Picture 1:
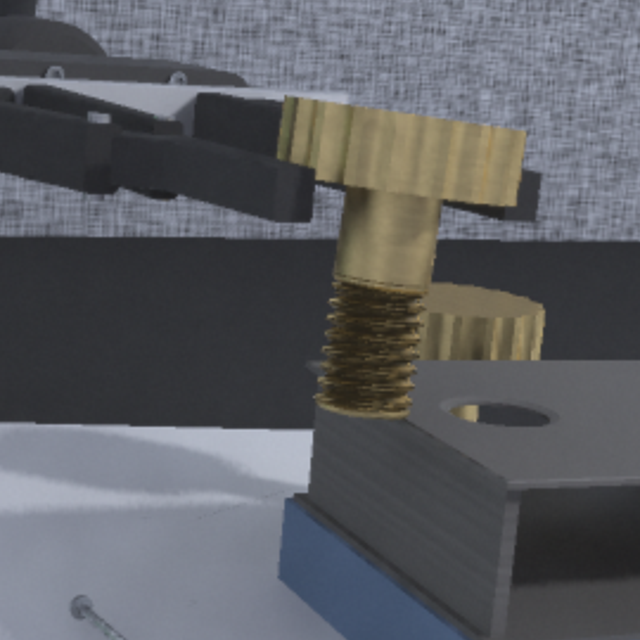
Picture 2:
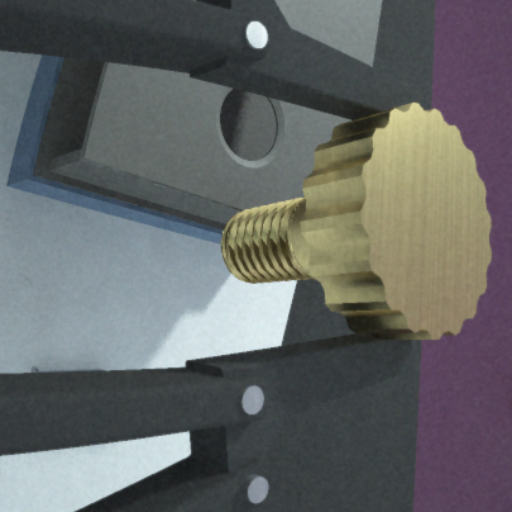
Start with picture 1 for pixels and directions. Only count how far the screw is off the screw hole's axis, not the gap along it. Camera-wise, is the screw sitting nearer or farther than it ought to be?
nearer
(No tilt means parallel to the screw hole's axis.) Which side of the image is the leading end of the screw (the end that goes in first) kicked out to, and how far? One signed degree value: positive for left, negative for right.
3°
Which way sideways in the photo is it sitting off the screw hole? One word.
left
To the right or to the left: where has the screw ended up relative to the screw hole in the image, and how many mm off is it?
To the left, 28.1 mm
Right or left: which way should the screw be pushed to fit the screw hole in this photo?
It should be pushed to the right.
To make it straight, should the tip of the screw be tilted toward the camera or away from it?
The tip should be tilted 4° away from the camera.
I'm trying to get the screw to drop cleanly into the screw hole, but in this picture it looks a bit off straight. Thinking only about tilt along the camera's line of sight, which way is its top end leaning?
Away from the camera
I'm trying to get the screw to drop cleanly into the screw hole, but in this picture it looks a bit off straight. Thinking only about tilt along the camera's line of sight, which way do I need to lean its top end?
Toward the camera
